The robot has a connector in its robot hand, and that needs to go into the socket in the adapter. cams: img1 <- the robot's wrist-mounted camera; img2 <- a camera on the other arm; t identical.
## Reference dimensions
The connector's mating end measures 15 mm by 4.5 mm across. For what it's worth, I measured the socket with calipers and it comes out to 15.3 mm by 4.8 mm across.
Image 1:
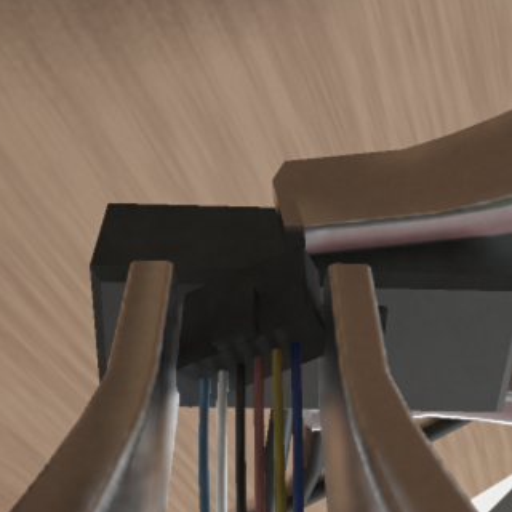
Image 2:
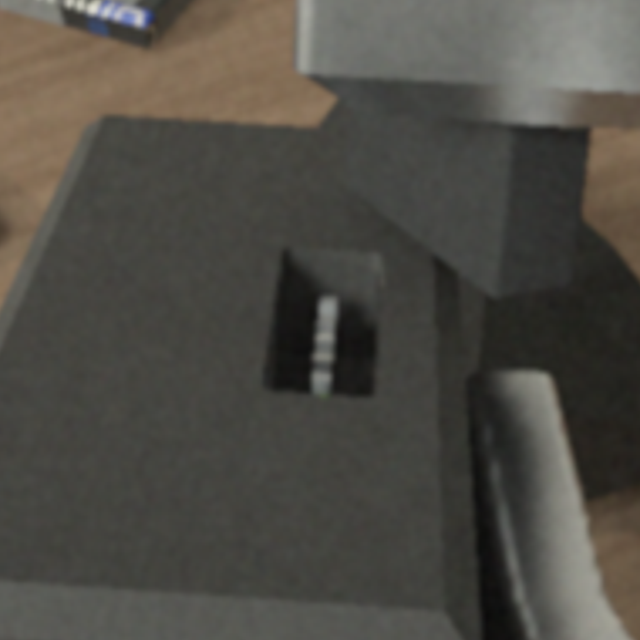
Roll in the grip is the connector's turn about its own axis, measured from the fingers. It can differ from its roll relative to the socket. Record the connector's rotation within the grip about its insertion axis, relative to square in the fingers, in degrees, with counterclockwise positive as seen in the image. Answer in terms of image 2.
+28°
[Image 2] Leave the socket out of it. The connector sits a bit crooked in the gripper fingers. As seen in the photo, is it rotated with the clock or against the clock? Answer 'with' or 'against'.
against
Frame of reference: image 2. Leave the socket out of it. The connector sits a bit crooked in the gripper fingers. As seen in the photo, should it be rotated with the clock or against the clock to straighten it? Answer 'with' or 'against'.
with
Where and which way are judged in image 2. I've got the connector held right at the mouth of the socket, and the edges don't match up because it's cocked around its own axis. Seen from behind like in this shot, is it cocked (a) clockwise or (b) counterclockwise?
b
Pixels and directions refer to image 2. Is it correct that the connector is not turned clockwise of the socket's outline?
Yes
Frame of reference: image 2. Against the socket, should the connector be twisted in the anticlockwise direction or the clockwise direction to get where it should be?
clockwise
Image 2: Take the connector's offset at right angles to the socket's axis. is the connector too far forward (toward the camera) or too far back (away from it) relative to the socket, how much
too far back, 9 mm
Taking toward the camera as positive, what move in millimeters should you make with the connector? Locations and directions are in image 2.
9 mm
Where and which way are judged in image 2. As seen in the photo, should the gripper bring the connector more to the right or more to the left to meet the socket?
It should bring it more to the left.
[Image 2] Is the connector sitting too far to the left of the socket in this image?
No
